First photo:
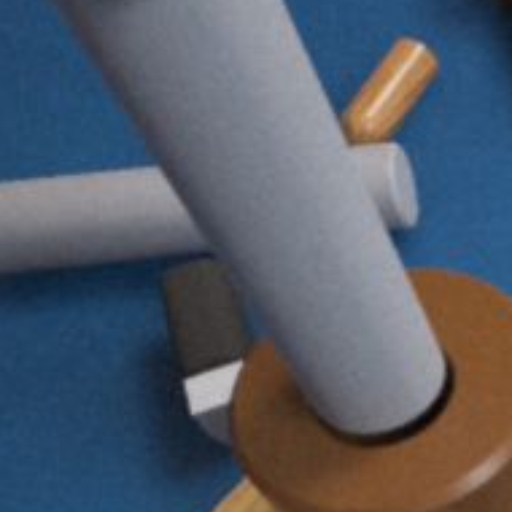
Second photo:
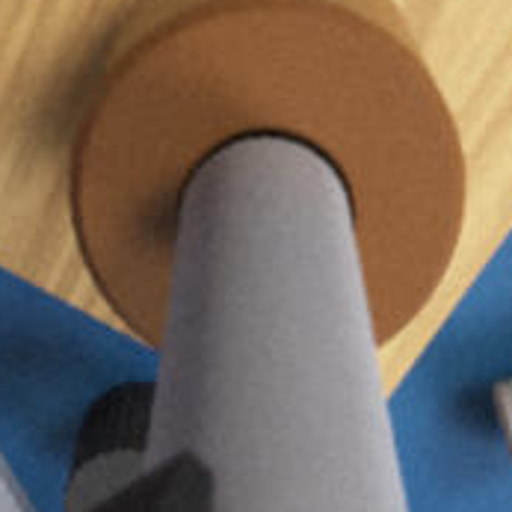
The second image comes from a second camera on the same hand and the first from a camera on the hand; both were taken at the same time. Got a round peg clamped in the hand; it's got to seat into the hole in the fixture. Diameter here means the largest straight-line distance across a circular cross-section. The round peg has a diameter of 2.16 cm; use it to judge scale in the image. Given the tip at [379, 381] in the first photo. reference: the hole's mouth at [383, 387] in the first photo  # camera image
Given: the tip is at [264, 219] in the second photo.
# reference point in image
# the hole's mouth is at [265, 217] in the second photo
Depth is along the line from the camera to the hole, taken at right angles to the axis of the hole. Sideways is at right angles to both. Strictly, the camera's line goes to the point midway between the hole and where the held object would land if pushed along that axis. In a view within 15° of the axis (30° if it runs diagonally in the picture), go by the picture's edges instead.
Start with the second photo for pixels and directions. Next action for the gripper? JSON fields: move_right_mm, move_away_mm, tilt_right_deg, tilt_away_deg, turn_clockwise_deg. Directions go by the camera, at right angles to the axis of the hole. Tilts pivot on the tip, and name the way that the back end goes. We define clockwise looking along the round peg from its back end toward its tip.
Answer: {"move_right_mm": 0.1, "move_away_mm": 0.2, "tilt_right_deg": 0, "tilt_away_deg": 0, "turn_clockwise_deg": 0}
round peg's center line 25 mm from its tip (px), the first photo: [325, 281]
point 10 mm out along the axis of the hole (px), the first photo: [363, 351]
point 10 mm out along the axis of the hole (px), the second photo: [266, 243]
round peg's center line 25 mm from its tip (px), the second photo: [266, 292]
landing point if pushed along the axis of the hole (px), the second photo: [264, 216]
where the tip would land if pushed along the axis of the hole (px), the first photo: [382, 387]

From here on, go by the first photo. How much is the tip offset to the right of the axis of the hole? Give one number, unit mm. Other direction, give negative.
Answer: 0.0
